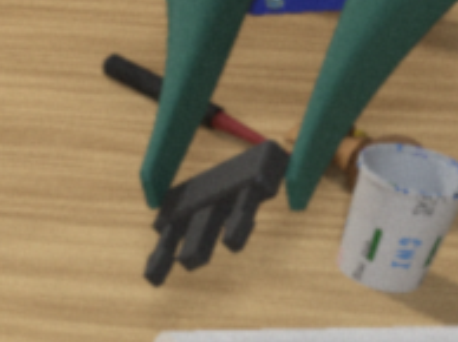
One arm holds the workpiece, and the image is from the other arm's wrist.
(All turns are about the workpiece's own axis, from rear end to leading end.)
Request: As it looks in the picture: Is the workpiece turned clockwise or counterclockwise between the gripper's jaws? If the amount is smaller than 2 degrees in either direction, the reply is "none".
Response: counterclockwise
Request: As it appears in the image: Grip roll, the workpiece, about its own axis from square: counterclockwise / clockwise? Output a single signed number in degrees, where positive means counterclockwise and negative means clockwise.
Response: 30
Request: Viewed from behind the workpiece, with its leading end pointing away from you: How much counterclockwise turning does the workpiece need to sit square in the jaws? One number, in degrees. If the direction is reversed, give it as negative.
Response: 30
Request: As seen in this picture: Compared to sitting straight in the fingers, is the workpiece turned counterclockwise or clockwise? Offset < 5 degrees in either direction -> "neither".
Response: counterclockwise
